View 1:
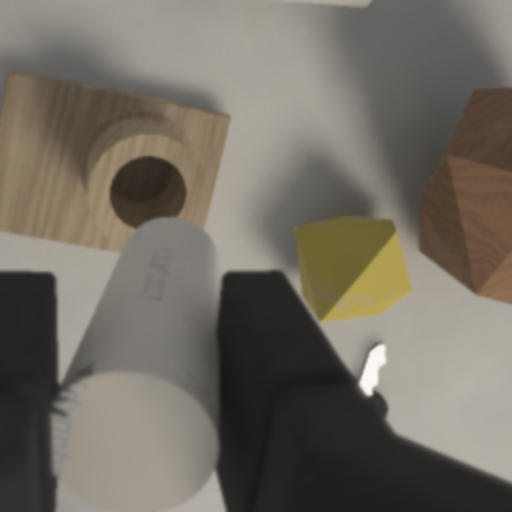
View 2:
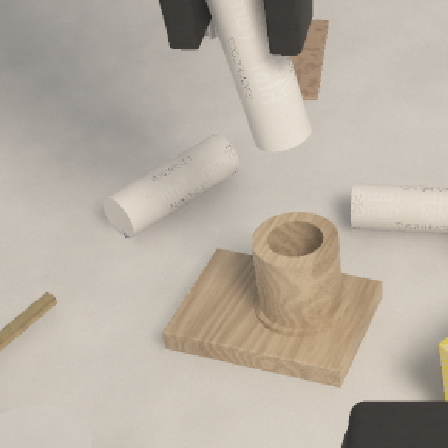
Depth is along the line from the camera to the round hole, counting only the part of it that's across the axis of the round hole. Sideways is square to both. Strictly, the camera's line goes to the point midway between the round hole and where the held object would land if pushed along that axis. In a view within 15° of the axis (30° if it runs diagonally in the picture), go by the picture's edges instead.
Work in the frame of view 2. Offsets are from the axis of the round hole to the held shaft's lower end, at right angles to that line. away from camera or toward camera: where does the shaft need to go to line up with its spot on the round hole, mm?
away from camera, 2 mm
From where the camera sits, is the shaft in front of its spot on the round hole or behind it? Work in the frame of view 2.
in front
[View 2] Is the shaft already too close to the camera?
Yes
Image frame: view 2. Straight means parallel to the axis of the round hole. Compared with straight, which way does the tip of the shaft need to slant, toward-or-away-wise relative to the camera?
Away from the camera
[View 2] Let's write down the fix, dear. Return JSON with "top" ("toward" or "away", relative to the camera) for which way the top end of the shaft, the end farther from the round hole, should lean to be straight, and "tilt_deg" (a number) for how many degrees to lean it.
{"top": "toward", "tilt_deg": 4}
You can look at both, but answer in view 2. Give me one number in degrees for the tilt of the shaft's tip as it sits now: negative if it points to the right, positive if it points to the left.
-11°
